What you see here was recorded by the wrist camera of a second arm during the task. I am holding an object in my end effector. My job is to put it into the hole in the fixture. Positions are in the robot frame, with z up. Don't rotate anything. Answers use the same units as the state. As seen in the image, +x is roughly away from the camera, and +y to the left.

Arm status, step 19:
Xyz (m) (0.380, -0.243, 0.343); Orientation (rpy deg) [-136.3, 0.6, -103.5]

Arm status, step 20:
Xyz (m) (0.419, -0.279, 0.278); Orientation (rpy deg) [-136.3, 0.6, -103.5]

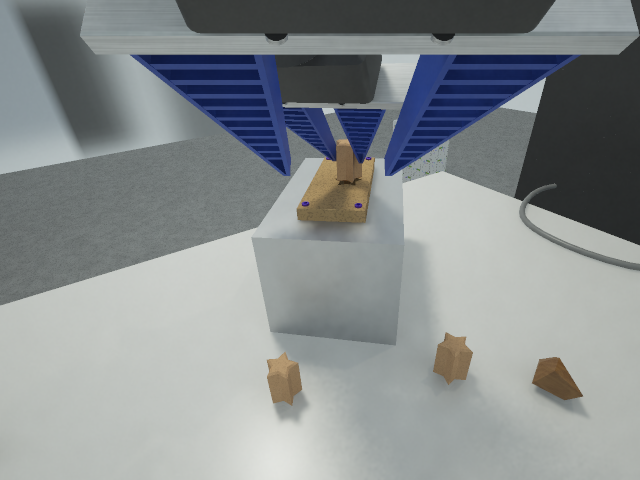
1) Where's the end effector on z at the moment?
0.278 m
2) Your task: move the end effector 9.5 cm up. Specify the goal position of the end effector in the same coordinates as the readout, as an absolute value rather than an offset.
(0.419, -0.279, 0.373)
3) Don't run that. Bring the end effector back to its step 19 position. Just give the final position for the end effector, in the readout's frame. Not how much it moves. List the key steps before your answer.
Now at (0.419, -0.279, 0.278)
Move by (-0.039, 0.036, 0.065)
x: 0.419 - 0.039 = 0.380
y: -0.279 + 0.036 = -0.243
z: 0.278 + 0.065 = 0.343
Final answer: (0.380, -0.243, 0.343)
